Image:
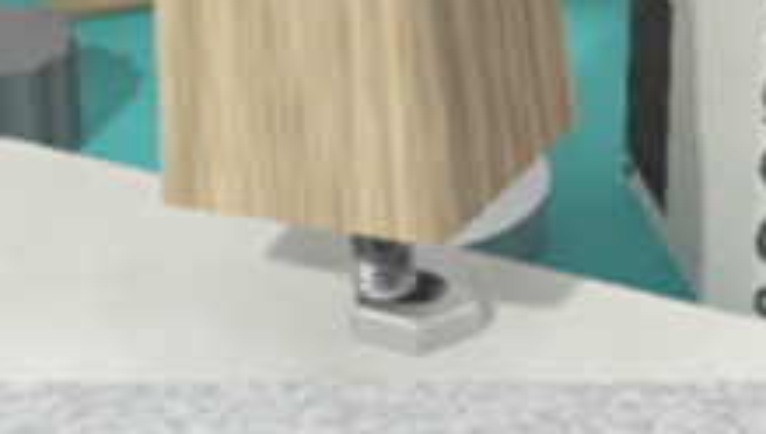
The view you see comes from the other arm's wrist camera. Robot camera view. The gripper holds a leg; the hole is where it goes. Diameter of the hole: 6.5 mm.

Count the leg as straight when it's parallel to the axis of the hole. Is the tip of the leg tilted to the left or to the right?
The tip is tilted to the right.

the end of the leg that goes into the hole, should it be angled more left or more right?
left

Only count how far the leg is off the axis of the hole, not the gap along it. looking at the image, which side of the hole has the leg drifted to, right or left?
left

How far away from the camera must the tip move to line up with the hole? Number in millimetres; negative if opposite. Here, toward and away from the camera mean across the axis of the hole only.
0.3

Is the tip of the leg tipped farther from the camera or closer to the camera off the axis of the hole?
closer

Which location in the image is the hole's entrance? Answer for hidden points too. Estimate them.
(414, 287)

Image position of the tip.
(385, 285)

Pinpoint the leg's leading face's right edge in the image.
(416, 282)

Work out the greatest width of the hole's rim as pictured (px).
68 px

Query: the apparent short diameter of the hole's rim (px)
34 px

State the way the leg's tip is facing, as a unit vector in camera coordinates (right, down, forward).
[0.07, 0.94, 0.34]

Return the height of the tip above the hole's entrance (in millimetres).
0.4 mm

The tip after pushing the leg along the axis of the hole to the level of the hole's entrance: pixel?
(386, 288)

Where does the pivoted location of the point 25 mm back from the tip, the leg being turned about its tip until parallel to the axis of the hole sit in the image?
(383, 49)
